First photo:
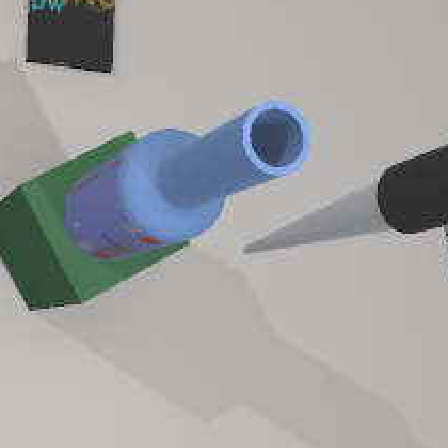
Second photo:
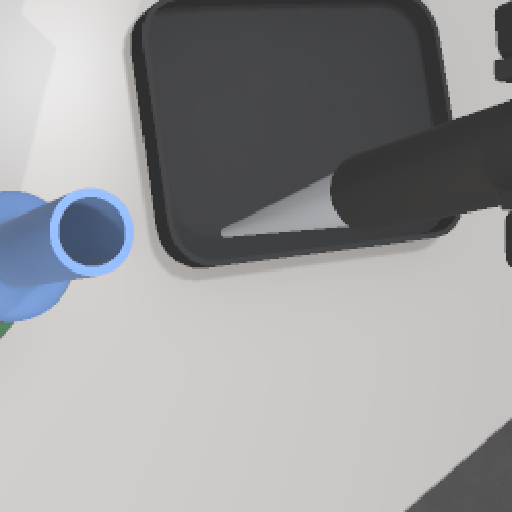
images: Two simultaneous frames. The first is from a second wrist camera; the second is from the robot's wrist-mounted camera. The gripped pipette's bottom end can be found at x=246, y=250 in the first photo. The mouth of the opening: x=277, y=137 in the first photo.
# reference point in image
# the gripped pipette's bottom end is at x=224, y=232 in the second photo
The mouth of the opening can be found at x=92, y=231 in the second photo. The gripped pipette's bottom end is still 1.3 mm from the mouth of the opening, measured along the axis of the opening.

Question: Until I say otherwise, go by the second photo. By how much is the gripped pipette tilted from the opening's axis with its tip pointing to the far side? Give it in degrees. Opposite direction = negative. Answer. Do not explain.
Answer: 3.2
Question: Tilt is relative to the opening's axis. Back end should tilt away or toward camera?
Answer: away
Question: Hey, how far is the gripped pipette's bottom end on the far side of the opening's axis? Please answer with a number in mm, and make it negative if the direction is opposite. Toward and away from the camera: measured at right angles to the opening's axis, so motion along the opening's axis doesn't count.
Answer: 24.2
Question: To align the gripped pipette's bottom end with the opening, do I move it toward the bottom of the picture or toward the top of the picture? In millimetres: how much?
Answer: Up, 5.8 mm
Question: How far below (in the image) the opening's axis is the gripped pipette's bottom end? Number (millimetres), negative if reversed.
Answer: 5.8
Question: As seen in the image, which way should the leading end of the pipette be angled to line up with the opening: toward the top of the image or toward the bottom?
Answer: top
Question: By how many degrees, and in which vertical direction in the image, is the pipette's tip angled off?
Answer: 1.6° down
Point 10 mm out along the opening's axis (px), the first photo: x=298, y=128
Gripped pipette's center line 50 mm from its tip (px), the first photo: x=384, y=205
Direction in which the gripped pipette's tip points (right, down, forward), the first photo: [-0.38, 0.09, 0.92]
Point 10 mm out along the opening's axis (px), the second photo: x=109, y=226
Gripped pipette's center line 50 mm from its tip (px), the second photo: x=346, y=198
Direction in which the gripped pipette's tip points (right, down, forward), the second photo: [-0.22, 0.02, 0.98]
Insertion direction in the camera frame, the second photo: [-0.28, 0.00, 0.96]
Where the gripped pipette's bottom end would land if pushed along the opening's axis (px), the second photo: x=222, y=233
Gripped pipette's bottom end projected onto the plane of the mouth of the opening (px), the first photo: x=244, y=250
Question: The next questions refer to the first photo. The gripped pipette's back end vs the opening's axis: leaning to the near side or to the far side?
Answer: Far side
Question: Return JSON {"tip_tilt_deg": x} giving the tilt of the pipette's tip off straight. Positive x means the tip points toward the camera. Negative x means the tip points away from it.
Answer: {"tip_tilt_deg": 2.8}
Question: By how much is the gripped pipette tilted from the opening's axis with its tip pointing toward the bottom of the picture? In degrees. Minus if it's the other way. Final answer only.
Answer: 2.3
